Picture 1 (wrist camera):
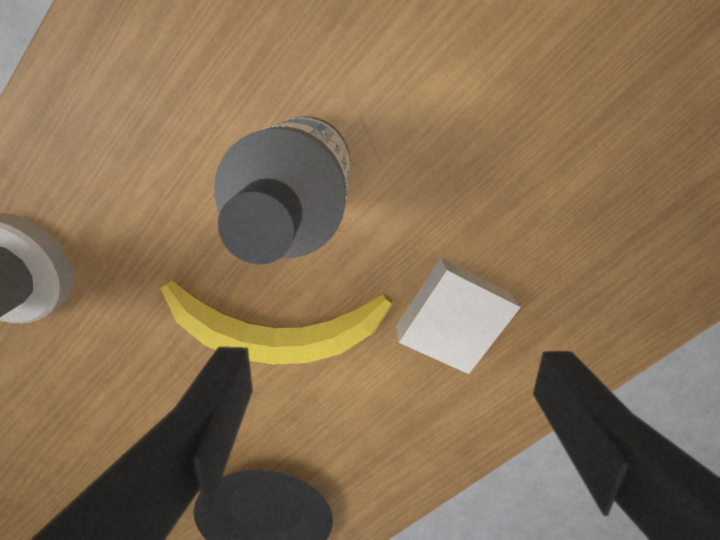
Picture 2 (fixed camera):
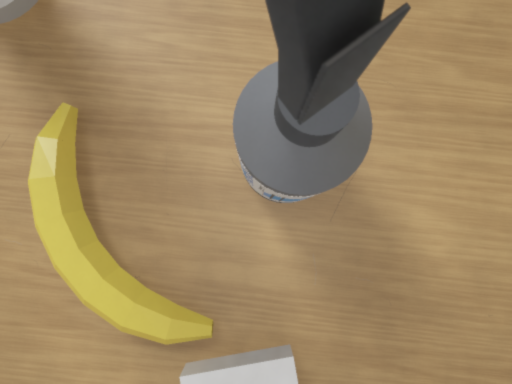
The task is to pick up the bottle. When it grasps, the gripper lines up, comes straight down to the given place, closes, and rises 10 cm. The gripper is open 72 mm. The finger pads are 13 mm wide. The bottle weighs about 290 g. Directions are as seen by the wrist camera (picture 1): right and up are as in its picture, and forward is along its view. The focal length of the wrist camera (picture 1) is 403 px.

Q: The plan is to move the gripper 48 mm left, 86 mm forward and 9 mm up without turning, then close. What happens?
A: The fingers miss it, and close on air.
